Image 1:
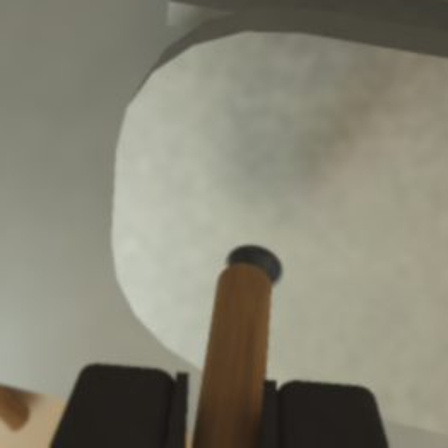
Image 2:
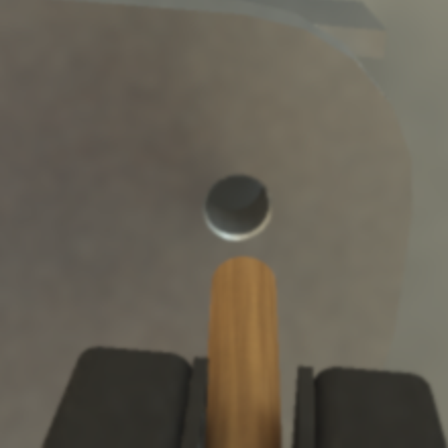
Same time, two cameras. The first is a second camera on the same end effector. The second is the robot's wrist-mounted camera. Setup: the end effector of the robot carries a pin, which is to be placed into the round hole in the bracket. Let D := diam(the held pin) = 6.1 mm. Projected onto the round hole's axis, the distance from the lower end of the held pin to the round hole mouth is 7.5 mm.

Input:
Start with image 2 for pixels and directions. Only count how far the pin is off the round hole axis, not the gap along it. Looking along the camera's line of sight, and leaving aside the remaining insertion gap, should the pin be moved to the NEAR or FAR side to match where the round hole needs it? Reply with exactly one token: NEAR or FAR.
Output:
NEAR
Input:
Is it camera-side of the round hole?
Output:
No.
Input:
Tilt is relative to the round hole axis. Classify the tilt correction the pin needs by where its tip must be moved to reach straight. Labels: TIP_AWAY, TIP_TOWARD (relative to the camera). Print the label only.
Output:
TIP_AWAY
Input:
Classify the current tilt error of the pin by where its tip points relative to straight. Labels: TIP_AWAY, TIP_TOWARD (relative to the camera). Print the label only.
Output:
TIP_TOWARD
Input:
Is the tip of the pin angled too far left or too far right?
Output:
Too far right
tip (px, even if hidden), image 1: [244, 283]
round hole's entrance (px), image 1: [254, 268]
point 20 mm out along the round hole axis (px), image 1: [222, 397]
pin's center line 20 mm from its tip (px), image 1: [230, 414]
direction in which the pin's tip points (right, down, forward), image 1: [0.13, -0.35, 0.93]
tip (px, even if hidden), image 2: [243, 281]
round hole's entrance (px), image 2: [237, 207]
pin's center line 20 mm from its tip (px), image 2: [242, 431]
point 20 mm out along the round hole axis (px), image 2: [260, 309]
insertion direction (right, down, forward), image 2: [-0.06, -0.20, 0.98]
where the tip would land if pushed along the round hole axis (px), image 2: [236, 245]
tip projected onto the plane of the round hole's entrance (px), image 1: [255, 241]
